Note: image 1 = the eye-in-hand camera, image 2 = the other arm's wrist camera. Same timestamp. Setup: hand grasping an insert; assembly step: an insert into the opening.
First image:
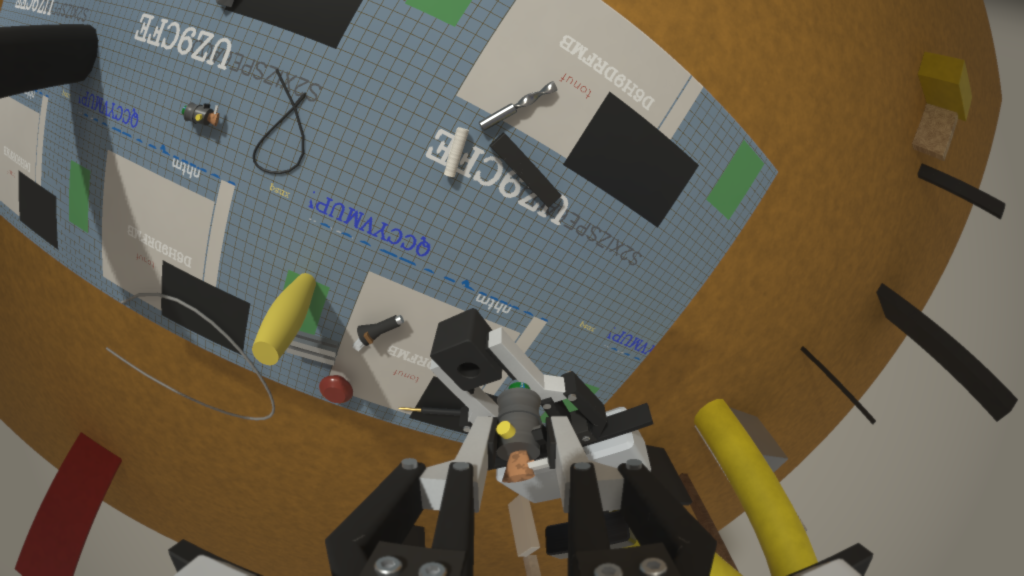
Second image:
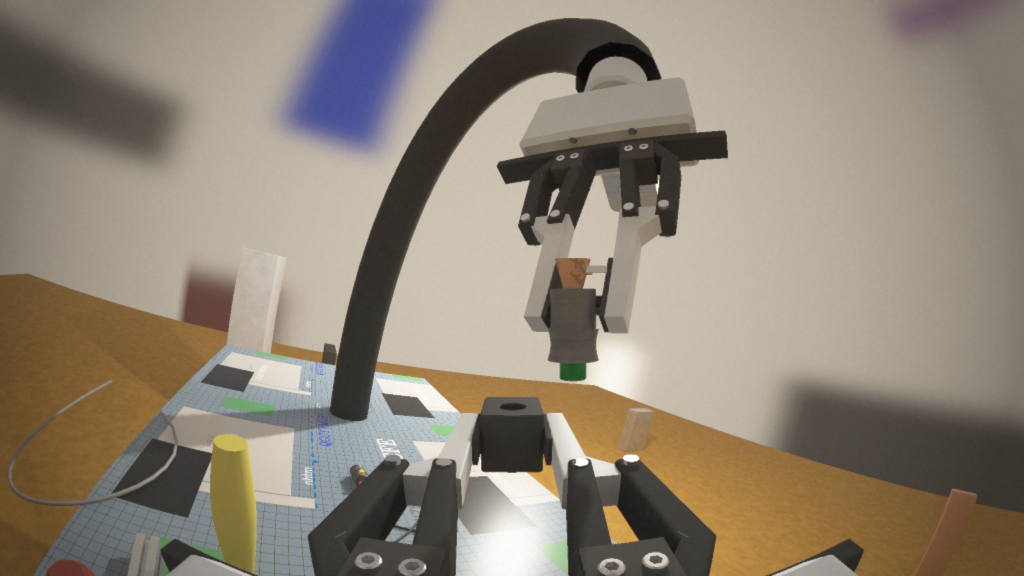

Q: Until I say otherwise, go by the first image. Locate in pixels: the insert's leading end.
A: (519, 388)

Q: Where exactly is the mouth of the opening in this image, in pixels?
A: (469, 370)

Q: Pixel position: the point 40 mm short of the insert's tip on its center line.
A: (518, 467)

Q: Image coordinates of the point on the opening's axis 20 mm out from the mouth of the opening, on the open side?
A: (464, 403)

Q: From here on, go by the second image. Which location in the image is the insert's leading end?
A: (572, 378)

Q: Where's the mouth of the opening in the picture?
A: (512, 406)

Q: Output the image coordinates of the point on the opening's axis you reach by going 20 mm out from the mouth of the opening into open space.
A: (512, 357)

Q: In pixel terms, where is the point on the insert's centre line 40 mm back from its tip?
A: (573, 271)

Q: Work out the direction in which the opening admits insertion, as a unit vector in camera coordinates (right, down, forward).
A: [0.00, 1.00, -0.05]

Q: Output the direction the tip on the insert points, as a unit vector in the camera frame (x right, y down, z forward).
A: [0.00, 1.00, -0.05]

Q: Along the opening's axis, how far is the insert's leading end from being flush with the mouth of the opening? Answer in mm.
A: 12.8 mm

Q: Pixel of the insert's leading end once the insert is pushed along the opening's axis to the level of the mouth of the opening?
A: (572, 411)

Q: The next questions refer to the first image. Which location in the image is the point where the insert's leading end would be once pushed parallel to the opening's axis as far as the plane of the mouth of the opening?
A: (519, 367)

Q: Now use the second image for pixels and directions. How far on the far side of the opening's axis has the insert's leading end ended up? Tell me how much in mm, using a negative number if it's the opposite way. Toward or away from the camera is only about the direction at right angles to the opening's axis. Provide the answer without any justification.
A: -7.5

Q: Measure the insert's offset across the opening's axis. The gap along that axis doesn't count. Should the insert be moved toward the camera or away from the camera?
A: away from the camera

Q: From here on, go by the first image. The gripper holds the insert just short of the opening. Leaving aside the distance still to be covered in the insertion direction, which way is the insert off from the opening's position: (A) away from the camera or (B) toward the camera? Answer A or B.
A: B

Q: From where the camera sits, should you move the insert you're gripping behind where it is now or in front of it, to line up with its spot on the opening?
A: Behind
